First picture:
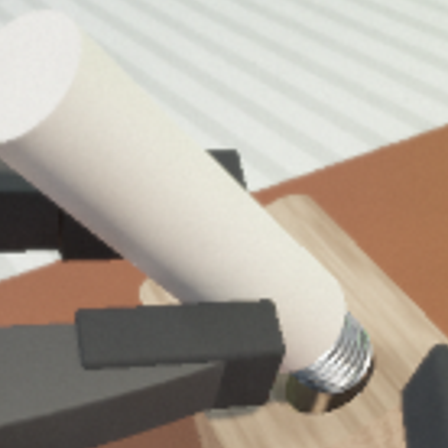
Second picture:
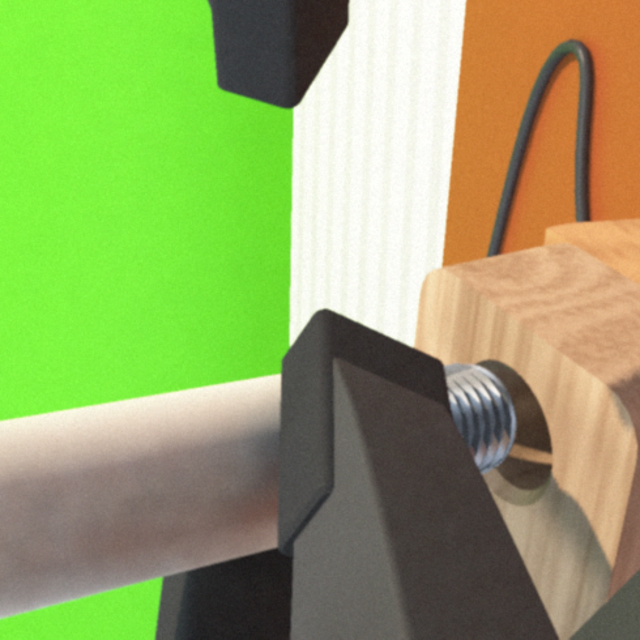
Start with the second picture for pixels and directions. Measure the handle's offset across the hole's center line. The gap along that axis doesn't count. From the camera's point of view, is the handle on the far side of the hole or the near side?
The far side
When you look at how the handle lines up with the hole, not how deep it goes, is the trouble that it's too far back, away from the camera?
Yes
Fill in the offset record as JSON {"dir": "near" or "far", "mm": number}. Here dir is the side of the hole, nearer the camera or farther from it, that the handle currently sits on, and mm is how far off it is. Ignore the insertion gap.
{"dir": "far", "mm": 1.8}
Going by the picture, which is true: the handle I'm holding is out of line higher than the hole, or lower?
higher
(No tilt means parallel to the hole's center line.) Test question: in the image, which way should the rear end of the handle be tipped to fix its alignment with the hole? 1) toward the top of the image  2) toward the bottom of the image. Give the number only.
2
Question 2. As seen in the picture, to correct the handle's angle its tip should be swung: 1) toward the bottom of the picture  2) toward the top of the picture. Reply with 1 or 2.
2
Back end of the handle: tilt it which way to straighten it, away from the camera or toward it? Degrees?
Away from the camera, 22°
